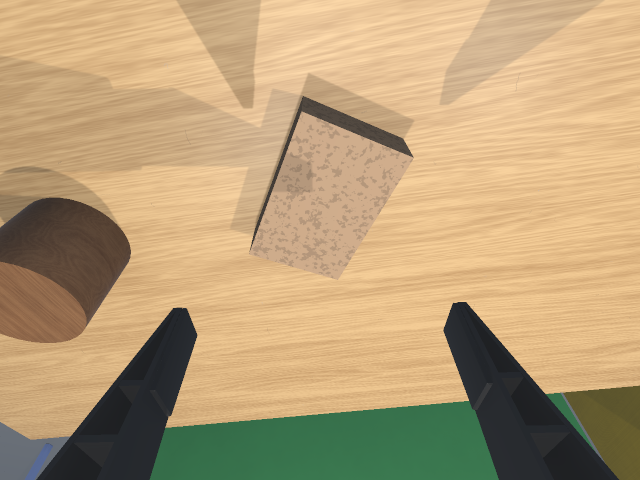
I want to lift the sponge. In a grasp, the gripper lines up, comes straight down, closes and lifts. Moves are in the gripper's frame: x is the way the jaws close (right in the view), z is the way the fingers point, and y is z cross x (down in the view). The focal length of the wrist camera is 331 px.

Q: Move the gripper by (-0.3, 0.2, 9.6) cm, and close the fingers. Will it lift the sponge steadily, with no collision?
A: No

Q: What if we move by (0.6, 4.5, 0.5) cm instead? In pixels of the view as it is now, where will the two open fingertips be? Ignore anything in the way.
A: (236, 376) and (434, 372)

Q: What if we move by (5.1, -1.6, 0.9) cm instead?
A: (341, 267) and (601, 262)

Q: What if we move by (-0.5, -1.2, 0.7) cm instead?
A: (174, 281) and (432, 276)

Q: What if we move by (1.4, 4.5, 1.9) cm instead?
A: (258, 348) and (442, 344)

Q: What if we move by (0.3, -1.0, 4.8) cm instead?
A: (225, 218) and (424, 214)

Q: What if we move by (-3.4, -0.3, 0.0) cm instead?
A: (90, 318) and (349, 312)

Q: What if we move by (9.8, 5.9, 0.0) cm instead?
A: (441, 400) and (633, 396)
